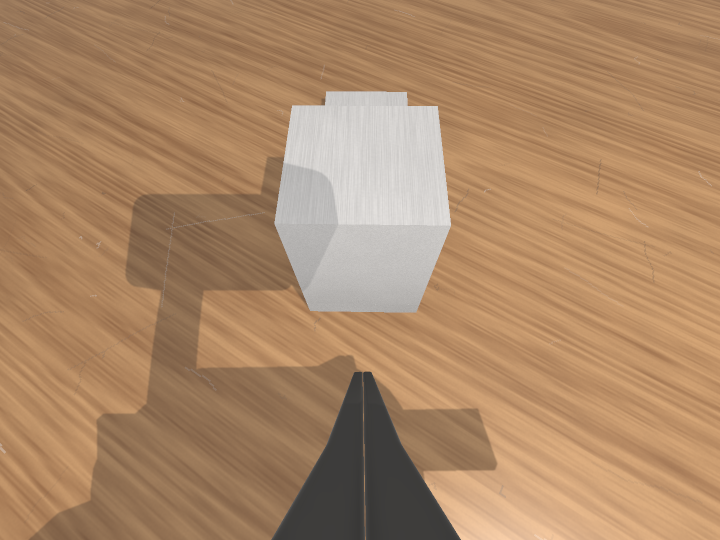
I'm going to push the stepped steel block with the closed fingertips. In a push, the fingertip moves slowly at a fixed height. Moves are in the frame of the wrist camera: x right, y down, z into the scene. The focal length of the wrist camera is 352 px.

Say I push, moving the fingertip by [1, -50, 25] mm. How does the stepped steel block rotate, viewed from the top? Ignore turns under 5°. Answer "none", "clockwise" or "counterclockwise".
none
